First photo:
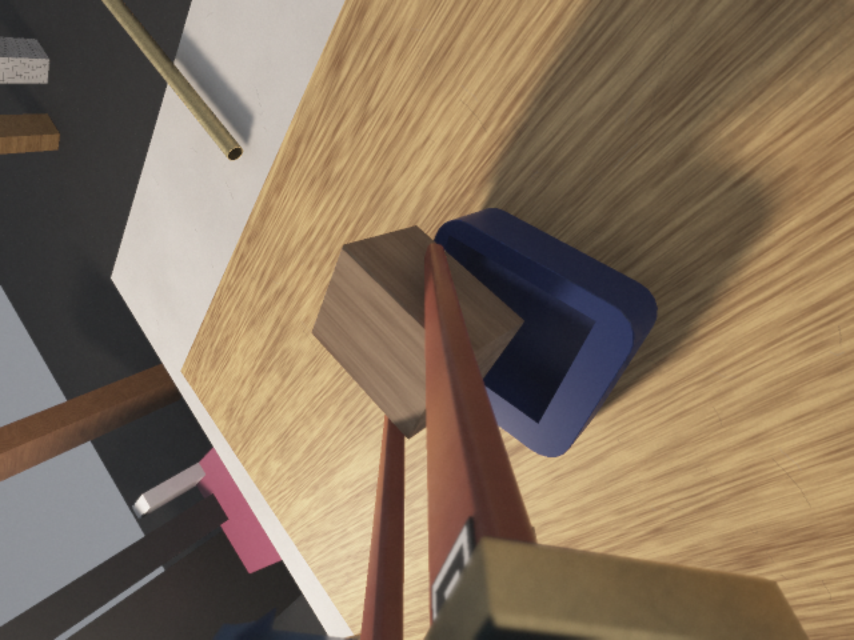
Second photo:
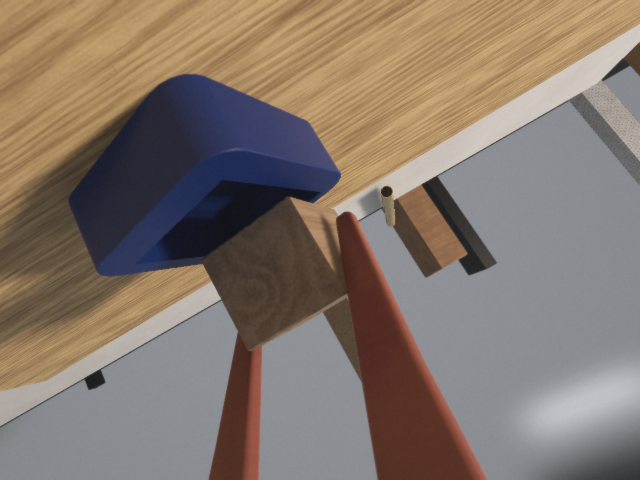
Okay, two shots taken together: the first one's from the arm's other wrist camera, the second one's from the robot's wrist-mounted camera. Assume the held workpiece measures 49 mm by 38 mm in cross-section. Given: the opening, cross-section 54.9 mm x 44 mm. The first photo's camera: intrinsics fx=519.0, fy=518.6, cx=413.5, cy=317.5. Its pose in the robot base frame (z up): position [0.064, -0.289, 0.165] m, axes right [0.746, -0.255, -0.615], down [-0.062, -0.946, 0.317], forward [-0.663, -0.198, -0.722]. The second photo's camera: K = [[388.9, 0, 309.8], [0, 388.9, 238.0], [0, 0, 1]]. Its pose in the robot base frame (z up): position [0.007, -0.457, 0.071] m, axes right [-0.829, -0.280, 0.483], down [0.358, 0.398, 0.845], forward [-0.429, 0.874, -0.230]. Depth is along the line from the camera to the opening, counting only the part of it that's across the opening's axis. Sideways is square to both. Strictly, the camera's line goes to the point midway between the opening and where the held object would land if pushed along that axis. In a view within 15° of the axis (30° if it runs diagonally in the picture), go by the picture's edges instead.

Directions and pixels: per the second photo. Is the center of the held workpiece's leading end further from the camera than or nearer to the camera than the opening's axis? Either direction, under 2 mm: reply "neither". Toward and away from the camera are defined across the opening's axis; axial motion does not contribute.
Further
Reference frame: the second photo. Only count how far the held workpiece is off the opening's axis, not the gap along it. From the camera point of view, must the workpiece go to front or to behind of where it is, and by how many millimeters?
To front, 13.5 mm
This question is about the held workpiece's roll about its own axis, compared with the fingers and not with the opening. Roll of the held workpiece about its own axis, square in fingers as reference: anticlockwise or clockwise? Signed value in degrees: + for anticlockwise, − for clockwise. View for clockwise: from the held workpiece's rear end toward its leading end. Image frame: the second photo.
-10
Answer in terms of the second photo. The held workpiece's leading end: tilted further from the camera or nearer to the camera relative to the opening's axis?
Nearer
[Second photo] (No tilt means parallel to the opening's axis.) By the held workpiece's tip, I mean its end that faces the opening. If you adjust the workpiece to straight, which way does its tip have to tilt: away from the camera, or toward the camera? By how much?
Away from the camera, 2 degrees
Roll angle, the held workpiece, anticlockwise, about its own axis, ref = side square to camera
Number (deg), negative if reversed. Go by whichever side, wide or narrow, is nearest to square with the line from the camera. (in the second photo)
21
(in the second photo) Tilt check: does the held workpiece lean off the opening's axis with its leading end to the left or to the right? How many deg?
1° left
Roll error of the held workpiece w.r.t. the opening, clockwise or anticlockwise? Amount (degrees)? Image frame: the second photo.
10° clockwise
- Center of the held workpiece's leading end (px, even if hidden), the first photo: (445, 311)
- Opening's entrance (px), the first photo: (494, 330)
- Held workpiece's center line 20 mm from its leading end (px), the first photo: (407, 329)
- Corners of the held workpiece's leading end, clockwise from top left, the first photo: (418, 227), (522, 320), (471, 392), (383, 304)
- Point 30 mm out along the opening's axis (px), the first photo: (442, 364)
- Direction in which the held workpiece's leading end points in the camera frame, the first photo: [0.64, -0.30, 0.71]
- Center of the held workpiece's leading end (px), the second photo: (275, 230)
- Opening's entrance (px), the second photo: (237, 224)
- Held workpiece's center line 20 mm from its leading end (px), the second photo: (301, 276)
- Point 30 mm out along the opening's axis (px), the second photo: (277, 300)
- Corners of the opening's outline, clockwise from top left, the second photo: (134, 264), (222, 179), (321, 192), (246, 251)
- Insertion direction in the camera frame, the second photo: [-0.48, -0.84, 0.23]
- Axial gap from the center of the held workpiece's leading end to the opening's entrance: 4.3 mm
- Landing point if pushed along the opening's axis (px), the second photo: (269, 221)
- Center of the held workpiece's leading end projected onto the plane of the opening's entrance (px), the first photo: (452, 307)
